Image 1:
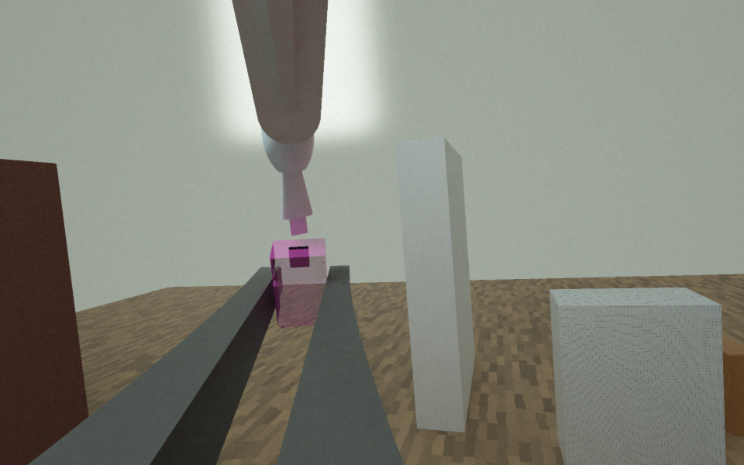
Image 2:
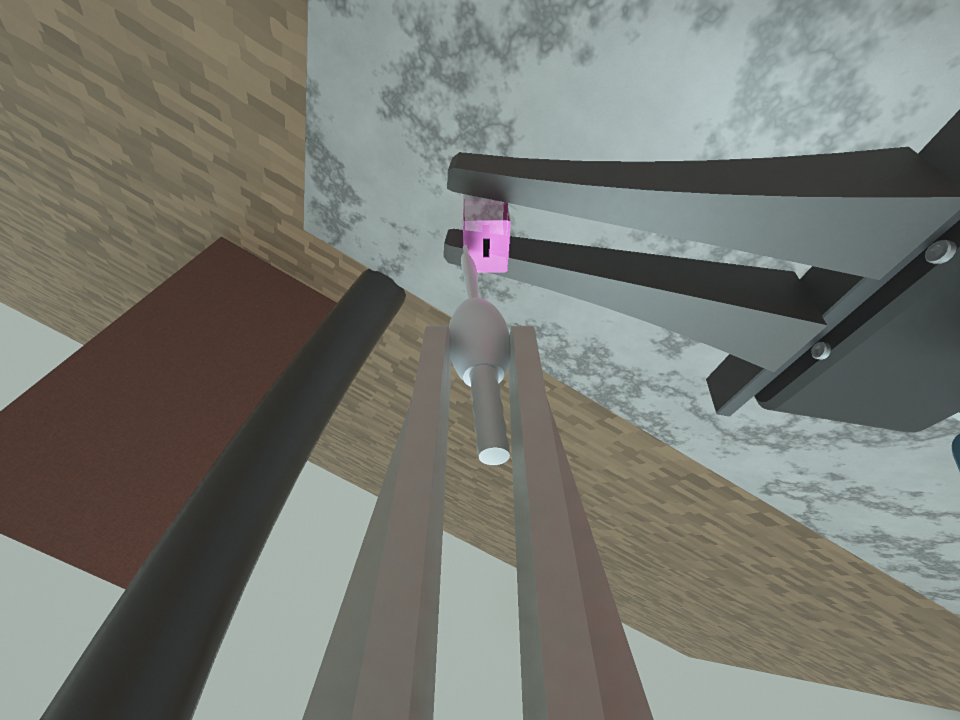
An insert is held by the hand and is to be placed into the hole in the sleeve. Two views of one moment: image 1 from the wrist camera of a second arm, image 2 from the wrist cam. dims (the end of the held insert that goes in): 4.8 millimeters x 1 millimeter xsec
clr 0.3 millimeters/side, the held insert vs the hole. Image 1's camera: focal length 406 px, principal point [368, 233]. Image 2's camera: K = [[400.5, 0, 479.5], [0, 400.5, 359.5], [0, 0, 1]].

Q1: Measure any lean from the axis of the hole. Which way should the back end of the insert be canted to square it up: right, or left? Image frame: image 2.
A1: It should be canted left.

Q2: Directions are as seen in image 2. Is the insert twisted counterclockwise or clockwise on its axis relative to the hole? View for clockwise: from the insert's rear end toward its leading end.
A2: counterclockwise

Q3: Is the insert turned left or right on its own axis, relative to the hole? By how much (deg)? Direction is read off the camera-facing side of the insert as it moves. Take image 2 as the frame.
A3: left, 14.4 degrees

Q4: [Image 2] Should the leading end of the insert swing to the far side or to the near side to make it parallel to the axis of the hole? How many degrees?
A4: far side, 1.3 degrees

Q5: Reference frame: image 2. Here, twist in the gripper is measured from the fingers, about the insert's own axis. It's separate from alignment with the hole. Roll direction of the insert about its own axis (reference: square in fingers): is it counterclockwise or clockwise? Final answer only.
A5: counterclockwise

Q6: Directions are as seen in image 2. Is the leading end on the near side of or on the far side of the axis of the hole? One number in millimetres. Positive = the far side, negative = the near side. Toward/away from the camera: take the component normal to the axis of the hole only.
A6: 0

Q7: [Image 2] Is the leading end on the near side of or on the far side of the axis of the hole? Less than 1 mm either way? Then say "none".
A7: none

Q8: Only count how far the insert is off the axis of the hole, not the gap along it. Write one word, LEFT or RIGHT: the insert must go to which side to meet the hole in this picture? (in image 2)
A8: RIGHT

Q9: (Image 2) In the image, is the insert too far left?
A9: Yes
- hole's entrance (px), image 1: [298, 247]
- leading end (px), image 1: [299, 233]
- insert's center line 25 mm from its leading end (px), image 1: [289, 149]
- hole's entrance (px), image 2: [486, 248]
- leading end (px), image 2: [467, 252]
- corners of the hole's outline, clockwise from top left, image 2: [483, 238], [490, 238], [489, 257], [482, 257]
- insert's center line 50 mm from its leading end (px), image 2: [492, 440]
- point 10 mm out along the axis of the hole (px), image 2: [487, 274]
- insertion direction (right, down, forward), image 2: [-0.02, -0.77, 0.63]
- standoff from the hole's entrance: 2 mm
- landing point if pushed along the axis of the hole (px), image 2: [467, 247]
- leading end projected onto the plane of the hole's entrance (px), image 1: [299, 240]

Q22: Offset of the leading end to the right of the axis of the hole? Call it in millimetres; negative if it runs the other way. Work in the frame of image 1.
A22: 1

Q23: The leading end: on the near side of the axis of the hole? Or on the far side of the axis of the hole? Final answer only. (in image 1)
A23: far side

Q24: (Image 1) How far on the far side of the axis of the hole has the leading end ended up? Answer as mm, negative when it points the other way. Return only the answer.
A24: 5
